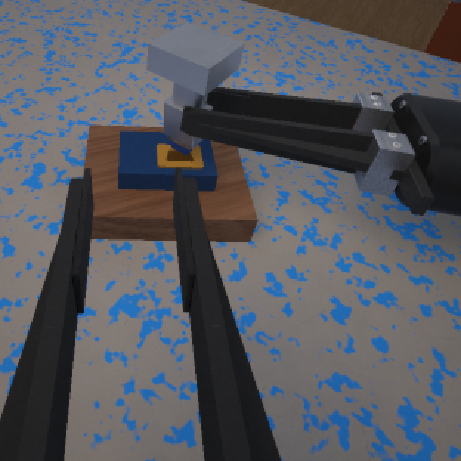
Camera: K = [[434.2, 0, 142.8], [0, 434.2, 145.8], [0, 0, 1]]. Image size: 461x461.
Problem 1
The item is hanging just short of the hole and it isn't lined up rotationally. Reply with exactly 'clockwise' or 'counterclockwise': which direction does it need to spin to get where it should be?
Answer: counterclockwise
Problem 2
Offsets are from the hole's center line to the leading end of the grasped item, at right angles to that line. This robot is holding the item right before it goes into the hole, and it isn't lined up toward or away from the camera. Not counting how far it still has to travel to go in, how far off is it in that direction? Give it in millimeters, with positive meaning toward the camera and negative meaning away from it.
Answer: -3.7 mm
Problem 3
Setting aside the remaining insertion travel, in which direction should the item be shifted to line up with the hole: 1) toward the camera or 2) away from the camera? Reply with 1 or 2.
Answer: 1
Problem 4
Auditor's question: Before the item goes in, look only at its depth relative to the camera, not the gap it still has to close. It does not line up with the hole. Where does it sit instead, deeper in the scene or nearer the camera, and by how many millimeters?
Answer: Deeper in the scene, 3.7 mm
